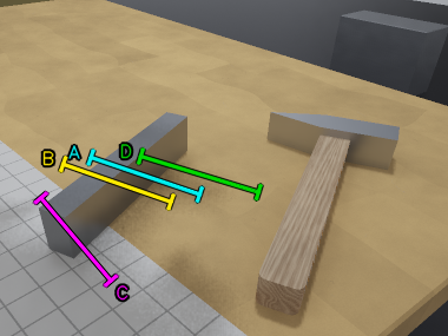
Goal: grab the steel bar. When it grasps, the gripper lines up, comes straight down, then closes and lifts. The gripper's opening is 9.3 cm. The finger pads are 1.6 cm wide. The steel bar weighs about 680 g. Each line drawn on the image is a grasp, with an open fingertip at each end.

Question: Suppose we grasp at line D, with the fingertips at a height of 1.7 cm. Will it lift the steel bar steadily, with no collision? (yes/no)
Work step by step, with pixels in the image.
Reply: Open fingertips: [140, 156] and [258, 192]
Way in: a finger hits the steel bar at [133, 145].
Answer: no
